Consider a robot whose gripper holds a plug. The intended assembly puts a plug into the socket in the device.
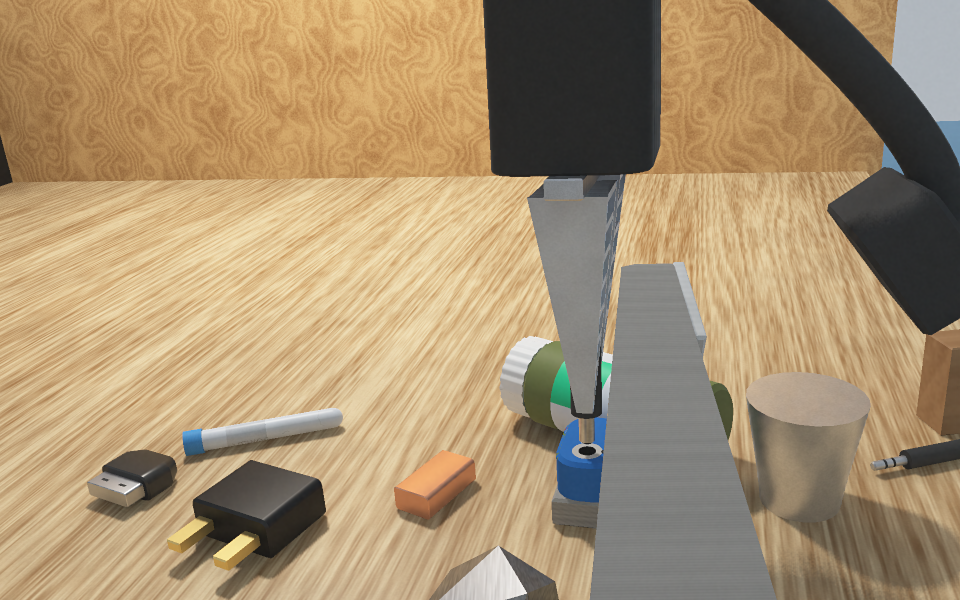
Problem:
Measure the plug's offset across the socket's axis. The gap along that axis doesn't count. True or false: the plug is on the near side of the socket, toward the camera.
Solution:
True
